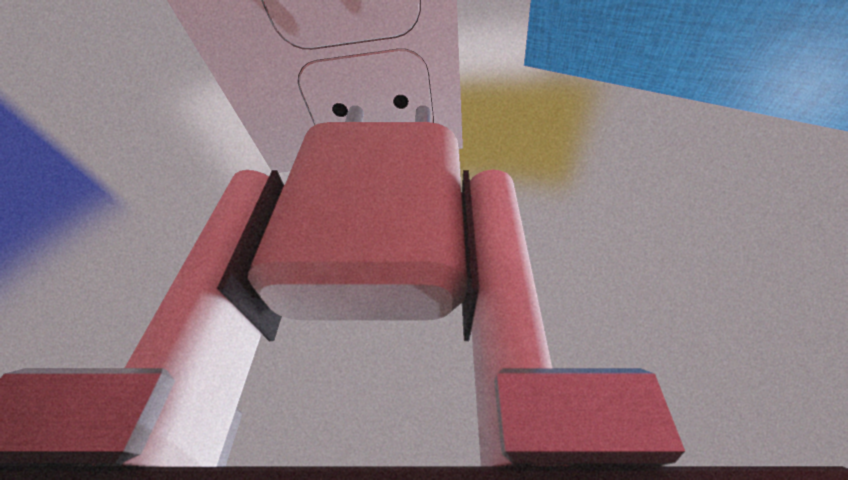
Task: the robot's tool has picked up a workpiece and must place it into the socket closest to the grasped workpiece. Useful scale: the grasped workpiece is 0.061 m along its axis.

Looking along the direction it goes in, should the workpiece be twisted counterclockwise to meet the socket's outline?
Yes.

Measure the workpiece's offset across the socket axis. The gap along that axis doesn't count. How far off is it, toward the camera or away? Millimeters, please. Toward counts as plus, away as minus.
+4 mm

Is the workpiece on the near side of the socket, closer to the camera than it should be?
Yes

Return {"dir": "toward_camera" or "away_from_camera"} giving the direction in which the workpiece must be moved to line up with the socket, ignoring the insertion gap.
{"dir": "away_from_camera"}

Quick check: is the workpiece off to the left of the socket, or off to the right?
It's off to the right.

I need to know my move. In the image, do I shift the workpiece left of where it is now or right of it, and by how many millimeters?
Left of it, 6 mm

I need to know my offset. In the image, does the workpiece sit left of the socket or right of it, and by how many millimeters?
Right of it, 6 mm

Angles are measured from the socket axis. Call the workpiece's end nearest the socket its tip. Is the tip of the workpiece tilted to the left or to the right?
The tip is tilted to the right.
